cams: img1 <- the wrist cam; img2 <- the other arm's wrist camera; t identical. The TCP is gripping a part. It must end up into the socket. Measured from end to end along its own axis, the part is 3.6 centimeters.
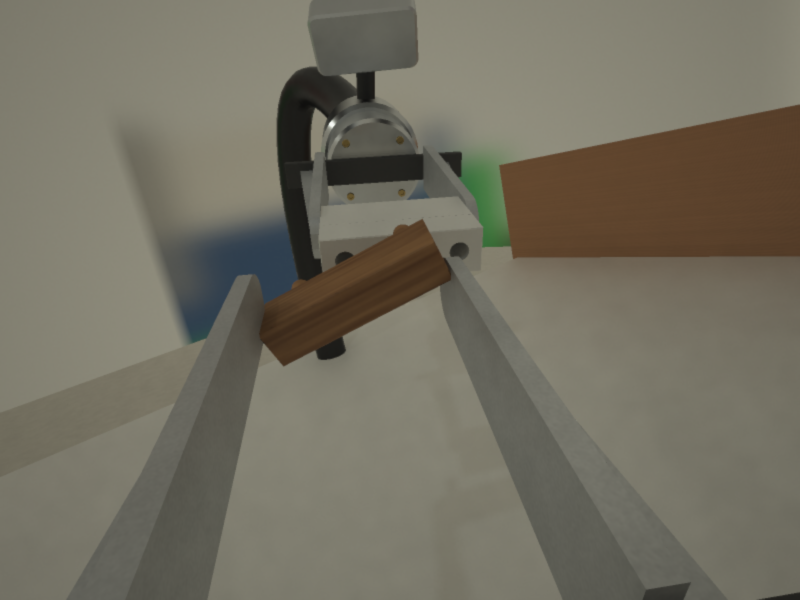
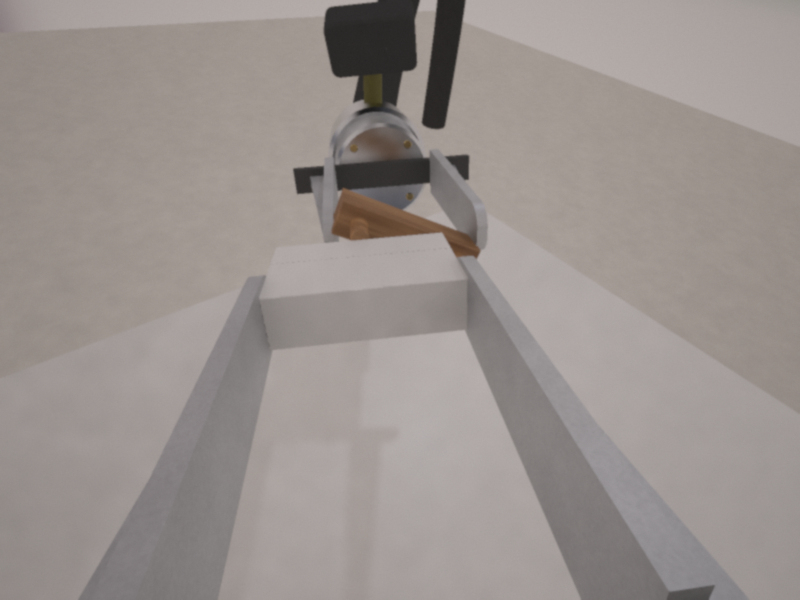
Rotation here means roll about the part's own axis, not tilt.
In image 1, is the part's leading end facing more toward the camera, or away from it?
away
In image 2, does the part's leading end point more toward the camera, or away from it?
toward
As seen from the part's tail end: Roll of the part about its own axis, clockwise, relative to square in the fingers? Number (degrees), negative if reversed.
-25
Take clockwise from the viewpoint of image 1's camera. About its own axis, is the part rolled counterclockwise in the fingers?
yes
